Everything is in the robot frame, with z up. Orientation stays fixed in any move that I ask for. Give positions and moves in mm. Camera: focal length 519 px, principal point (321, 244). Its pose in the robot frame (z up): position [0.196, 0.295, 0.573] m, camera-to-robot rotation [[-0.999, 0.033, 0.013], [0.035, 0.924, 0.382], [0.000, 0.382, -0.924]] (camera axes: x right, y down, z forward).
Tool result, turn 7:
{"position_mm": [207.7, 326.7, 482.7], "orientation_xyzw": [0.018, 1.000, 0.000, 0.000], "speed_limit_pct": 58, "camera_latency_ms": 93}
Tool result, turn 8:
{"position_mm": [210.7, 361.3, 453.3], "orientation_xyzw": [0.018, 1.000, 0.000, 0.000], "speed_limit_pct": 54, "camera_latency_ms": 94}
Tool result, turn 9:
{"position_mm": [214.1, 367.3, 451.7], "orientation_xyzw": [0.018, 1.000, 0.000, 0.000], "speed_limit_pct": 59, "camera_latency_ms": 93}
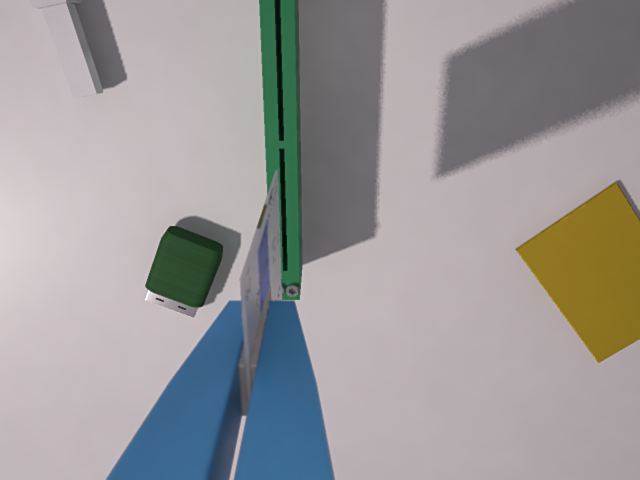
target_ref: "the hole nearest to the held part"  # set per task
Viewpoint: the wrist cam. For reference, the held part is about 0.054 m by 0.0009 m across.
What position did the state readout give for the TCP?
[214.1, 367.3, 451.7]
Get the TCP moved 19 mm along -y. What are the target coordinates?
[214.1, 348.3, 451.7]
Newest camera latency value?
93 ms
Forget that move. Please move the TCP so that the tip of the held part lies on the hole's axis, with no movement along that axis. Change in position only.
[0.5, -0.1, 0.0]
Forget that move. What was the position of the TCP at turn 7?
[207.7, 326.7, 482.7]
